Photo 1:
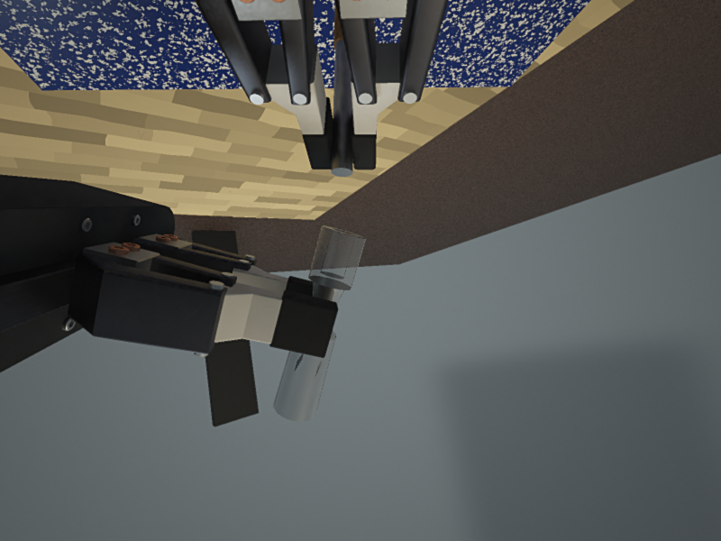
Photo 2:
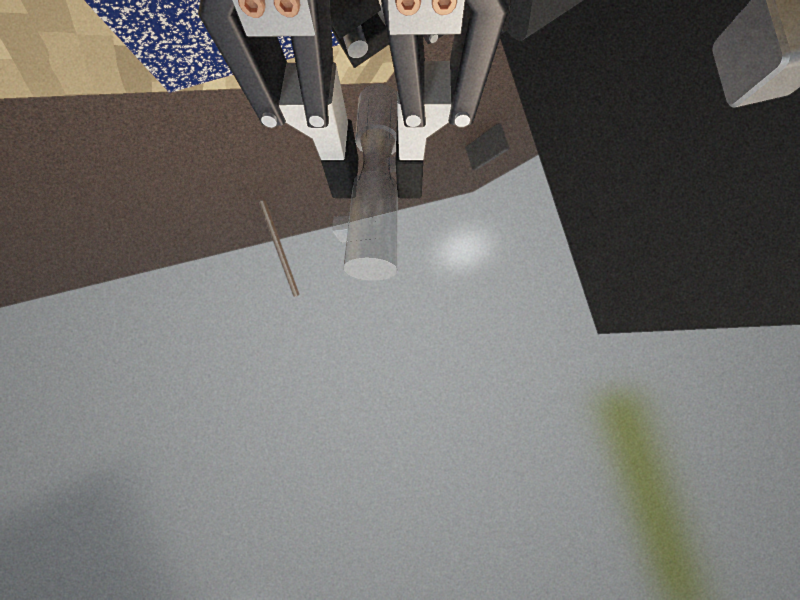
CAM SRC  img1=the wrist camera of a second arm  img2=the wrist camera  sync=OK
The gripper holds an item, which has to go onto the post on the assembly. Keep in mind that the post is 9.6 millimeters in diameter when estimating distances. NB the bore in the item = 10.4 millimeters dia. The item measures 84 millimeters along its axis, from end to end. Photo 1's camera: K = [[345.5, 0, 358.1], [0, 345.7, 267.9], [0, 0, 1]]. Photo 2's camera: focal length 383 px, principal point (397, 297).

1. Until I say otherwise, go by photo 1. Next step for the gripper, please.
Tilt the item's back end 14 degrees right and 17 degrees to the near side, pivoting on its leading end. Move the item 1.7 mm left and 2.1 mm to the far side. Then guide it straight on.
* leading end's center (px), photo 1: (344, 231)
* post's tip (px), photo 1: (341, 172)
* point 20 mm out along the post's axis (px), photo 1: (340, 216)
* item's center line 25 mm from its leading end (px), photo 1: (328, 287)
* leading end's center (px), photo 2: (380, 101)
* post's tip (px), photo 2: (358, 49)
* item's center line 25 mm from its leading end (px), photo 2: (377, 145)
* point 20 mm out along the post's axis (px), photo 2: (370, 87)
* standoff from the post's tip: 27.3 mm
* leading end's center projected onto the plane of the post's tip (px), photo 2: (363, 50)
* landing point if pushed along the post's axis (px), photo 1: (345, 170)
